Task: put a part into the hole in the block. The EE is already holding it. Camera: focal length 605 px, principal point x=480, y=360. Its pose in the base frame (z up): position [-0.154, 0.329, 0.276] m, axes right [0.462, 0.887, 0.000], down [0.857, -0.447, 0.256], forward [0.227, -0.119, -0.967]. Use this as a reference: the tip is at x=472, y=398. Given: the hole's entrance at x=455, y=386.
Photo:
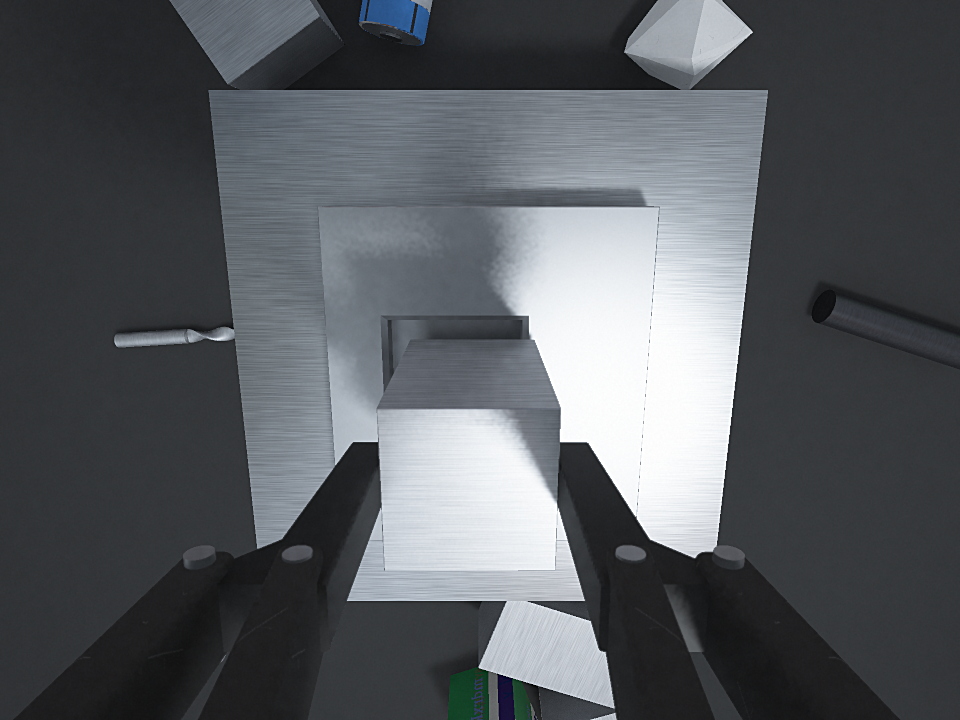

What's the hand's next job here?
Move the part 6.2 mm to the left and 2.9 mm toward the viewer. Then push it straight in.

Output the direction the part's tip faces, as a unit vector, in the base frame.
[0.00, 0.00, -1.00]

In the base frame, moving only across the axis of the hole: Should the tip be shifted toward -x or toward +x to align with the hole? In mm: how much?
-x, 5.8 mm

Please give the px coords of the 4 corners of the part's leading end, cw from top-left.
x=410, y=339, x=534, y=339, x=531, y=453, x=414, y=453

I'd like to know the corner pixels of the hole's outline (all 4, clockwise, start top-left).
x=386, y=321, x=523, y=321, x=520, y=448, x=391, y=448

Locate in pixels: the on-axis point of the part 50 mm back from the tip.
x=470, y=459

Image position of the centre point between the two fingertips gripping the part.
x=470, y=463

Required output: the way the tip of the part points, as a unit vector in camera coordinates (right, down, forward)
[0.00, -0.26, 0.97]

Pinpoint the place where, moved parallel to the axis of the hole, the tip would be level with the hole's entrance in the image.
x=472, y=396
